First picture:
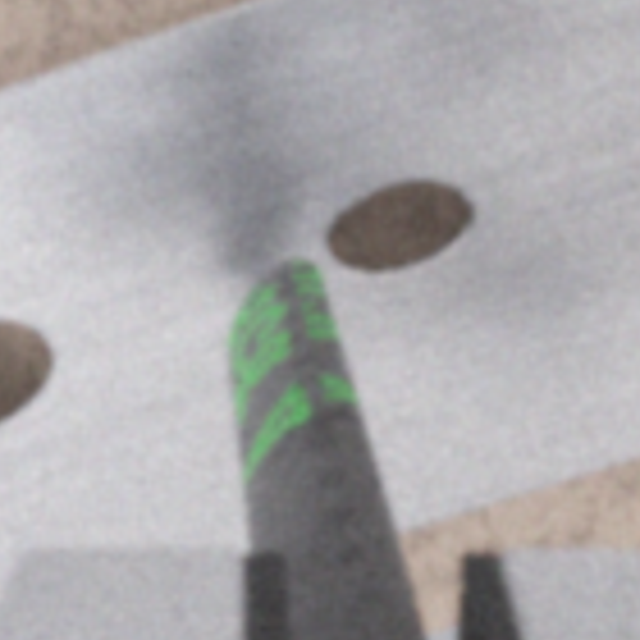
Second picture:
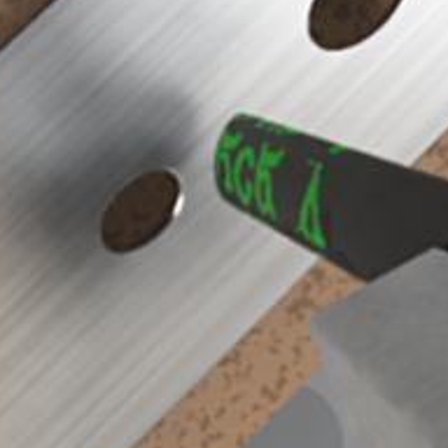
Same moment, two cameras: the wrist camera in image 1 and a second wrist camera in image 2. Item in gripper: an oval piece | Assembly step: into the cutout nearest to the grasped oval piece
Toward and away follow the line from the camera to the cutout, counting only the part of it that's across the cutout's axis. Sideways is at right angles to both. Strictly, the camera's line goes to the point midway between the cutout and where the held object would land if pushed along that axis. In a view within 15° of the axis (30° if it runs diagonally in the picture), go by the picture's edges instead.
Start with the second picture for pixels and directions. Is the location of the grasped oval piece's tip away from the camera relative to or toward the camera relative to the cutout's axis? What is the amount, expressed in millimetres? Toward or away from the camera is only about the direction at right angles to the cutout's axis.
away, 3.0 mm
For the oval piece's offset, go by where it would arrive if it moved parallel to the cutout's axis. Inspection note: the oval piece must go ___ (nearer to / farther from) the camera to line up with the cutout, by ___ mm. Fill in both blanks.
Nearer to, 3.0 mm
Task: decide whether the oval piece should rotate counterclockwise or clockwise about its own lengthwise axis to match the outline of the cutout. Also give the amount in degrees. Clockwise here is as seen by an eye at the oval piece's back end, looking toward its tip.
clockwise, 40°
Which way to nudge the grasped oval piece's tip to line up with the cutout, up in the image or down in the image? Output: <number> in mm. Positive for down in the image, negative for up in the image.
+10.8
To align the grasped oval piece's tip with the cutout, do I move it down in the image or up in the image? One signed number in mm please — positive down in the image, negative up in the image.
+10.8
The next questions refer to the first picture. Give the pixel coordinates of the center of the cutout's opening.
(399,228)
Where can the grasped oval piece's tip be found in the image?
(275,318)
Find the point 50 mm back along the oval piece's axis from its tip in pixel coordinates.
(334,623)
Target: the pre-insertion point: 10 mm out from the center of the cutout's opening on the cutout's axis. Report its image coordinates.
(415,262)
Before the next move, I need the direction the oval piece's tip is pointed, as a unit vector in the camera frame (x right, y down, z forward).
[-0.04, -0.52, 0.85]
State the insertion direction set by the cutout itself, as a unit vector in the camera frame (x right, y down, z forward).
[-0.04, -0.52, 0.85]
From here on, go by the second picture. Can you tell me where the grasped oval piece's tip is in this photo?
(238,158)
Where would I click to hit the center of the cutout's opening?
(141,210)
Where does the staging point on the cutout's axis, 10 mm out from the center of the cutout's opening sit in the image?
(162,226)
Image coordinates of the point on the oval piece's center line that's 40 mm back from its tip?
(396,230)
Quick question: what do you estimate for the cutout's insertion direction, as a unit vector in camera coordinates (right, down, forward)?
[-0.26, -0.07, 0.96]
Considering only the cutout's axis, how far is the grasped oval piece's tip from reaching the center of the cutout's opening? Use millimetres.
11.9 mm
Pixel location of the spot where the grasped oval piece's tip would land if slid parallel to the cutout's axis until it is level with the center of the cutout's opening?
(207,144)
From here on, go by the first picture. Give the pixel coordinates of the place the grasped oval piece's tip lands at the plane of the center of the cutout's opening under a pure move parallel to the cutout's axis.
(266,273)
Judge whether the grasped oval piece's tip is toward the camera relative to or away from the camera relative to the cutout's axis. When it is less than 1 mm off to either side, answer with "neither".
neither
